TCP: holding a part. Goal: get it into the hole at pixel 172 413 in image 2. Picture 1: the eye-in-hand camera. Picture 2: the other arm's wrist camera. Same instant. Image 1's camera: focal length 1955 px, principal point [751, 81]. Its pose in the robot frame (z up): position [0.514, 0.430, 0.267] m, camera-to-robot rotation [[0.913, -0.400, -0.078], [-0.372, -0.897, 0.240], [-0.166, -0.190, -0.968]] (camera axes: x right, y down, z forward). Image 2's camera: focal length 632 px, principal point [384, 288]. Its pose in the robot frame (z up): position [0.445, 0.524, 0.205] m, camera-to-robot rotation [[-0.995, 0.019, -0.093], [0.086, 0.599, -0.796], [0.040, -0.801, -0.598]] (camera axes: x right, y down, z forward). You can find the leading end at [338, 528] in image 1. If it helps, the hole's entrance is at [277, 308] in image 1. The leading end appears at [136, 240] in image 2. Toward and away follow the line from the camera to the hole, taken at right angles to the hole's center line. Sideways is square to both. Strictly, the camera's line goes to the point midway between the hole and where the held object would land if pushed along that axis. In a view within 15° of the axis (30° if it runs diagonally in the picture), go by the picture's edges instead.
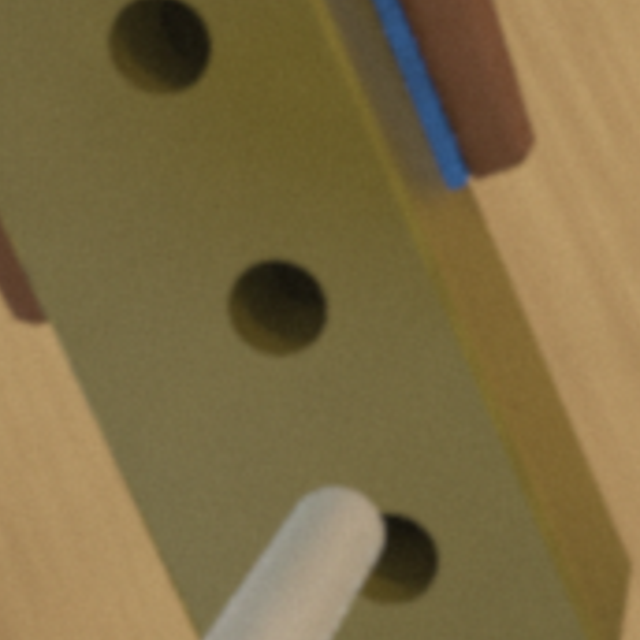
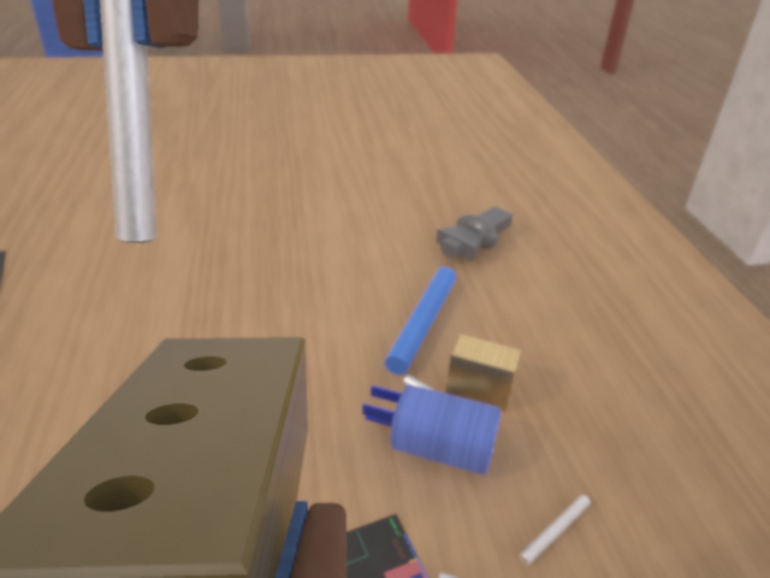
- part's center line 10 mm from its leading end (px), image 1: [292, 602]
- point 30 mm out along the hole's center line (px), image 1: [145, 467]
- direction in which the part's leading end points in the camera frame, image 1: [0.04, -0.18, 0.98]
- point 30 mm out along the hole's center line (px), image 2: [154, 197]
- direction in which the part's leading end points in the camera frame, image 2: [-0.04, 0.97, 0.25]
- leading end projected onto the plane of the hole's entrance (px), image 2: [150, 388]
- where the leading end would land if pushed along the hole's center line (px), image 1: [407, 397]
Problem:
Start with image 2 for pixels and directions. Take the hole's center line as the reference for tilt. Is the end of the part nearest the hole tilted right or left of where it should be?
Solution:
left
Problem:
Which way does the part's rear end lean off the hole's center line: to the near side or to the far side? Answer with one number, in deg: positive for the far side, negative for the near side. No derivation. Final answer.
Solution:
-1
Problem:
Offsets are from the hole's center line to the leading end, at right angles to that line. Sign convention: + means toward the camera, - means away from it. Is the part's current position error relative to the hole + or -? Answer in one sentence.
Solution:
The error is -.
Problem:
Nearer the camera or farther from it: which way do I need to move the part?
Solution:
Nearer the camera.
